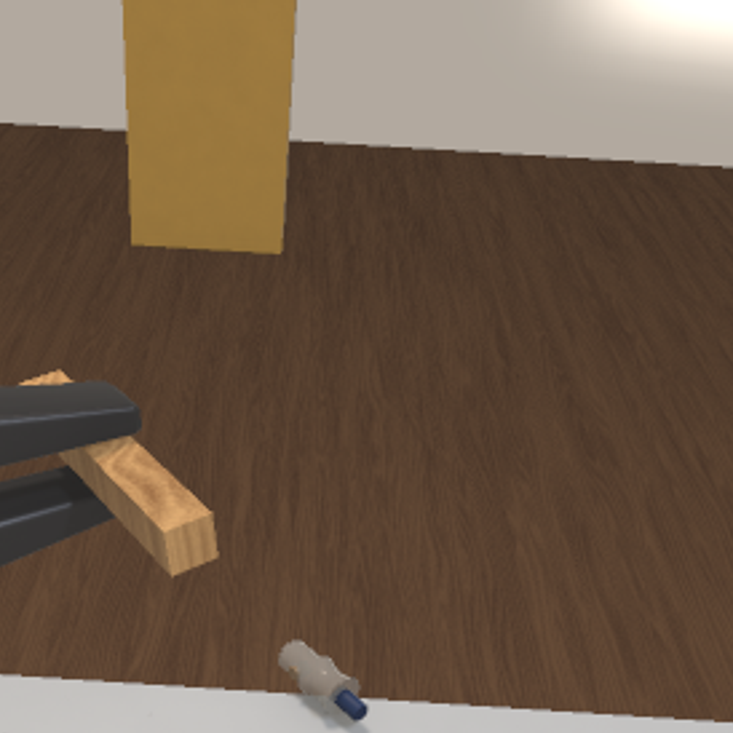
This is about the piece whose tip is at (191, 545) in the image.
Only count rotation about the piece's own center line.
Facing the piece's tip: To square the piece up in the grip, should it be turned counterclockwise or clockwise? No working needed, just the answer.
clockwise
